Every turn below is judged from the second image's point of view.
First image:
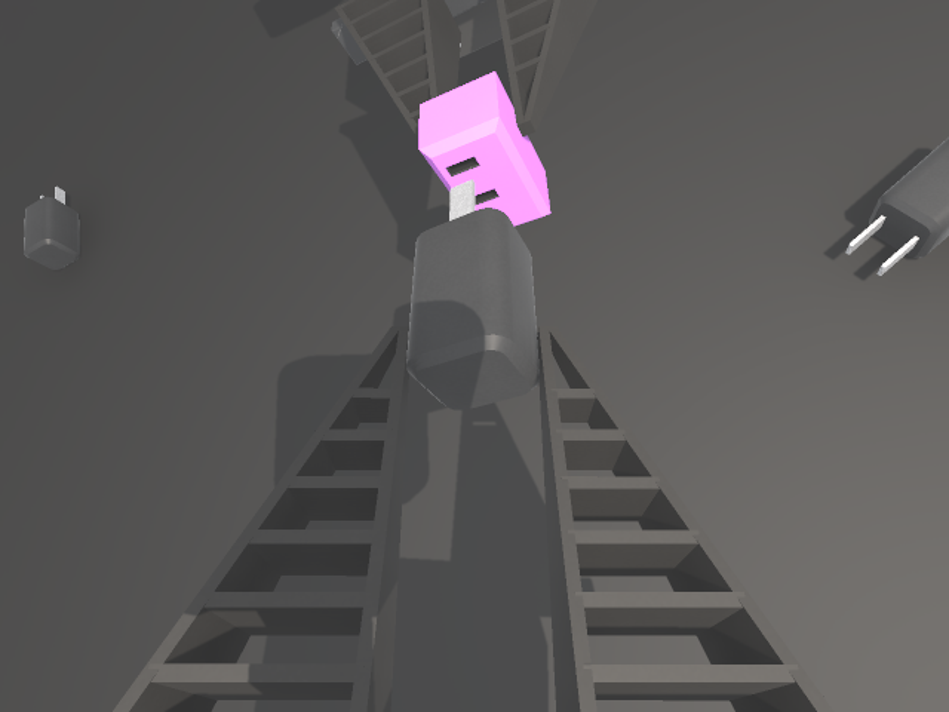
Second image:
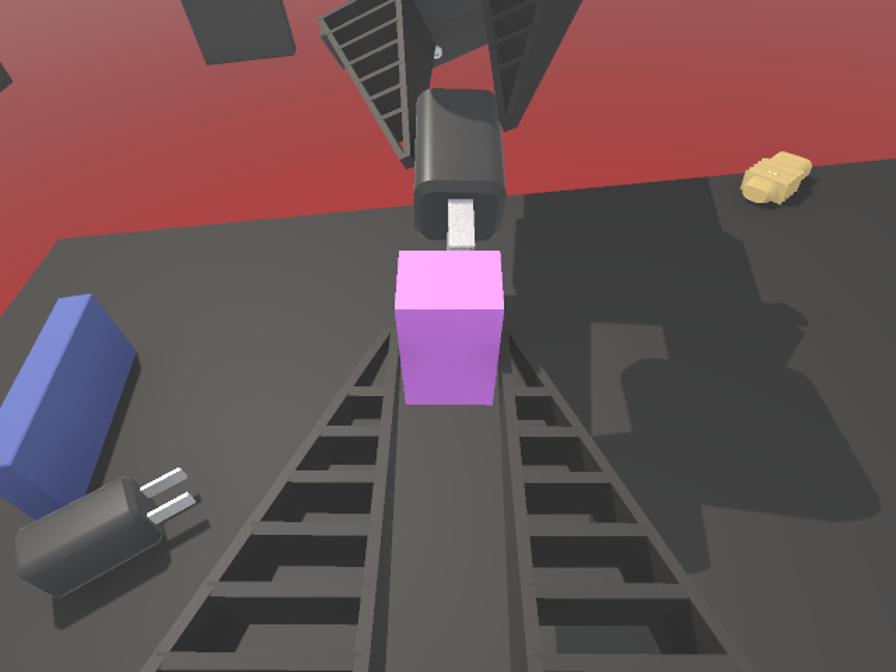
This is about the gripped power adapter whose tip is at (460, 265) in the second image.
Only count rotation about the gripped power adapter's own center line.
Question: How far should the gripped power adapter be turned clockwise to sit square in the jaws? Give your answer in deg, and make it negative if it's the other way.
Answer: -27.4
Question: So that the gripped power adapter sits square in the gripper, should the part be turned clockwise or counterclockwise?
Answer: counterclockwise
